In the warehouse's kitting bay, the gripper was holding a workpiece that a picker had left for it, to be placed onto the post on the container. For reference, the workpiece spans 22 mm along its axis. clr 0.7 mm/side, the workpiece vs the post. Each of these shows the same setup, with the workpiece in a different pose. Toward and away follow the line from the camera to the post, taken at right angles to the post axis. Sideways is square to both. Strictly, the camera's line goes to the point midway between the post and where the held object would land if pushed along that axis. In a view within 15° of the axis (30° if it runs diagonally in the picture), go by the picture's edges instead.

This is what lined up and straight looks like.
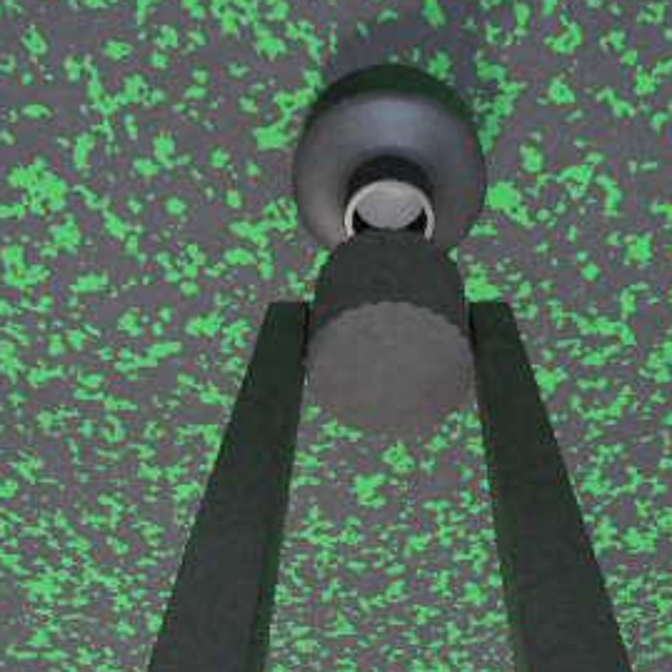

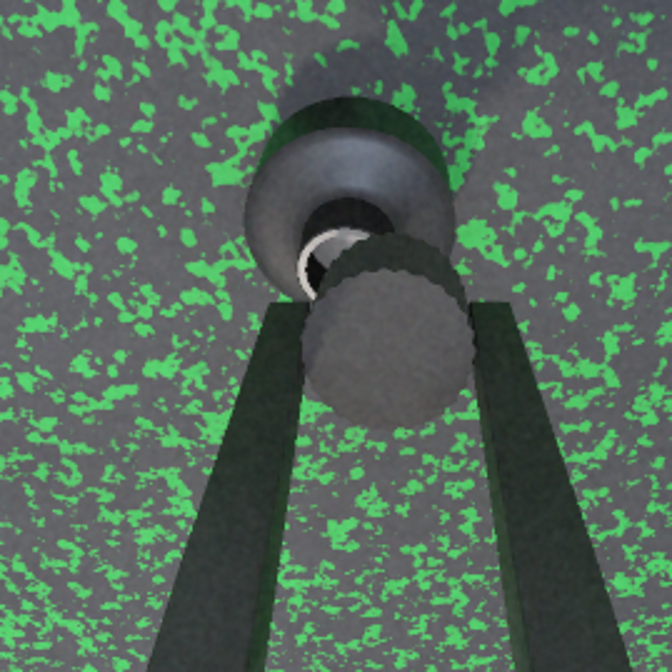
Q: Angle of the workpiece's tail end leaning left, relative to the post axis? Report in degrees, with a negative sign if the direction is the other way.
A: 2.7
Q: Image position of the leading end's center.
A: (392, 304)
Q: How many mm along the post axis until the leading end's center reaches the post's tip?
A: 11 mm

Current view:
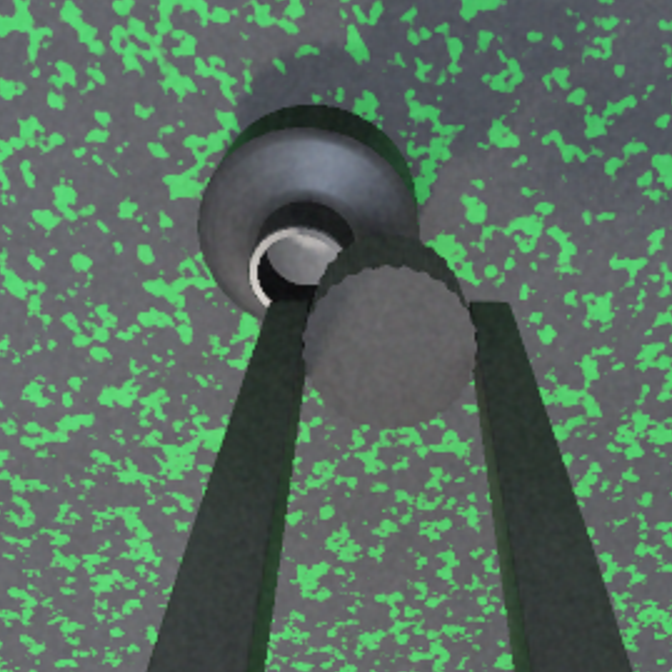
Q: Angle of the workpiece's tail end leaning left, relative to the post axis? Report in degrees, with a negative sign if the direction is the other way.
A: 1.1
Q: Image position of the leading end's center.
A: (388, 306)
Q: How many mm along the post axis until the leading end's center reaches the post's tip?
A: 4 mm

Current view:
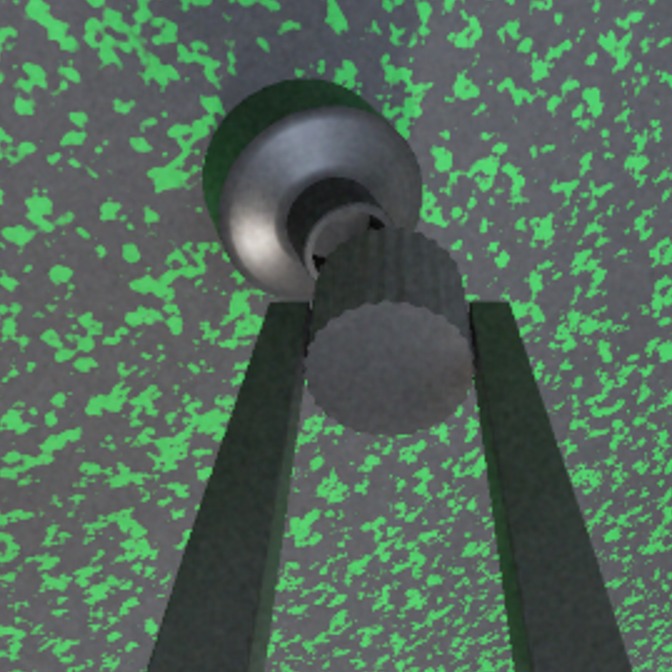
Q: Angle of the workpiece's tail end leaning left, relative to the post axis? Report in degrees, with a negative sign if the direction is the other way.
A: 18.2
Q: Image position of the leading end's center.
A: (389, 293)
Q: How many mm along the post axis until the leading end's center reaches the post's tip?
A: 14 mm

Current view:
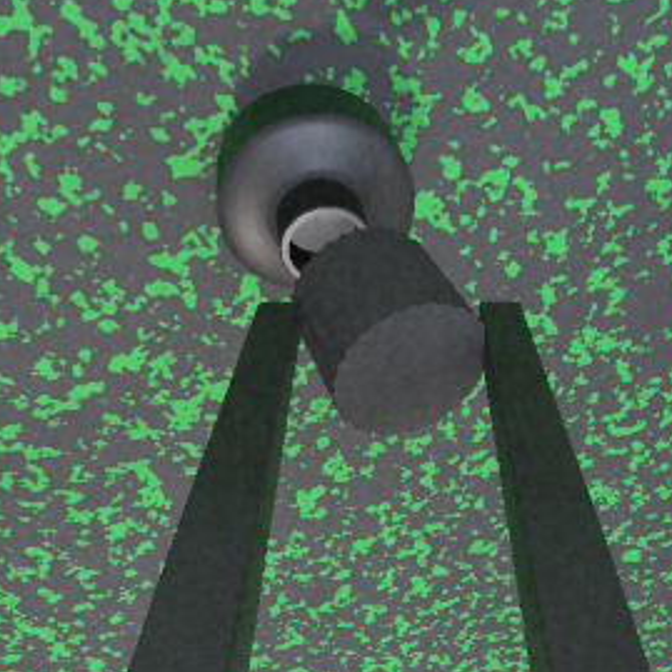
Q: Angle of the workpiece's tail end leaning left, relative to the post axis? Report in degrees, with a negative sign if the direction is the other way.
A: -10.6
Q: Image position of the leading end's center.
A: (363, 292)
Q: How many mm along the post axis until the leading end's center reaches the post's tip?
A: 24 mm

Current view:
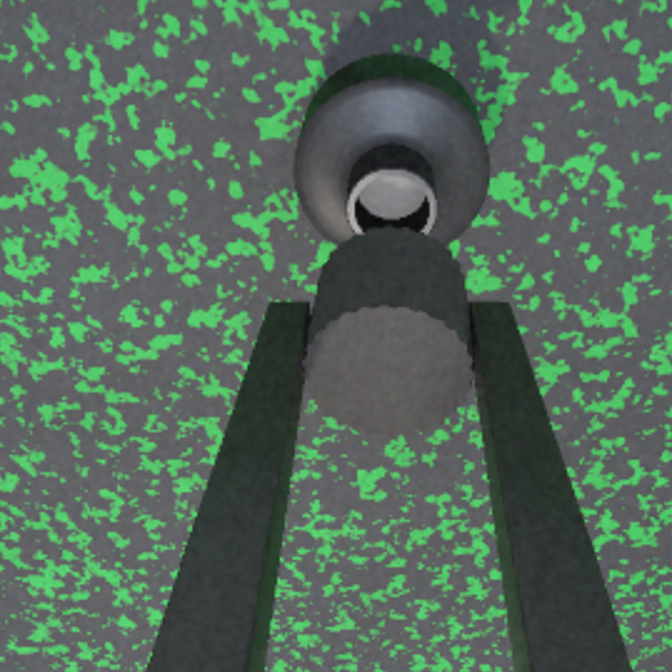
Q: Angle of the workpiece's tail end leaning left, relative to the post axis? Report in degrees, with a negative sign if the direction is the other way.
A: 1.7
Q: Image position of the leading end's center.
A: (392, 291)
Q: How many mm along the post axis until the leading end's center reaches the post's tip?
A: 28 mm

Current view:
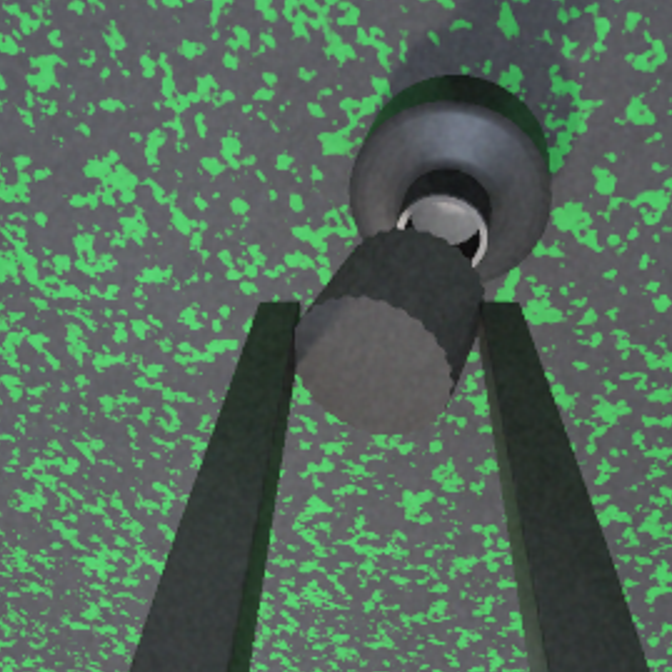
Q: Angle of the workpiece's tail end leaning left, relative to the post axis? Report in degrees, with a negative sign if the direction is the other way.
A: 9.9
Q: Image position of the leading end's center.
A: (413, 294)
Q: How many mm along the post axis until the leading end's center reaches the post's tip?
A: 21 mm
